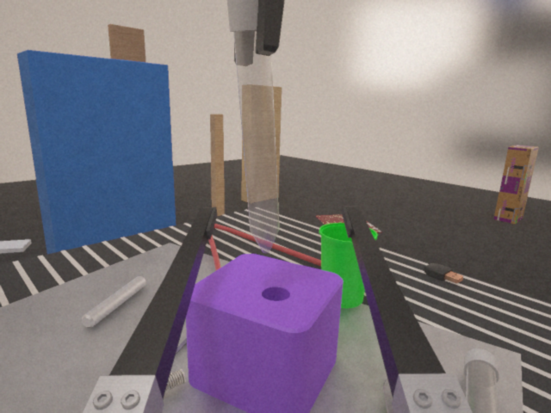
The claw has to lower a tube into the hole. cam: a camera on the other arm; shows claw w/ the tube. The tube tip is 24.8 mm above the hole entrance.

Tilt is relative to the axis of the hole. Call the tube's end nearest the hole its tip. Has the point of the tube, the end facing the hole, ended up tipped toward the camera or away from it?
Away from it
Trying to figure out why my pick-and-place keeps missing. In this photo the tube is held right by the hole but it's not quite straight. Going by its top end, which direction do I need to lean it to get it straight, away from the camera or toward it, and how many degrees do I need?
Away from the camera, 8°
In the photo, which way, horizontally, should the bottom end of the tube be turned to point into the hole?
Left
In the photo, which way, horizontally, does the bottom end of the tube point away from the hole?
Right
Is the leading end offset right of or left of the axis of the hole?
Left
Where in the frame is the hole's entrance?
[275, 293]
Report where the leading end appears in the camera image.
[266, 251]
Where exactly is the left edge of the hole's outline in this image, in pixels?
[261, 292]
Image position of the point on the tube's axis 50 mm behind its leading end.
[260, 159]
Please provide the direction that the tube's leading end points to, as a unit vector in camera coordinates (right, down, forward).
[0.04, 0.91, 0.41]
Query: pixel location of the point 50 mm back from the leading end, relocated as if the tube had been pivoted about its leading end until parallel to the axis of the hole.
[268, 156]
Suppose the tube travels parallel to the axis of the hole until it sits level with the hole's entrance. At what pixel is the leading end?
[265, 293]
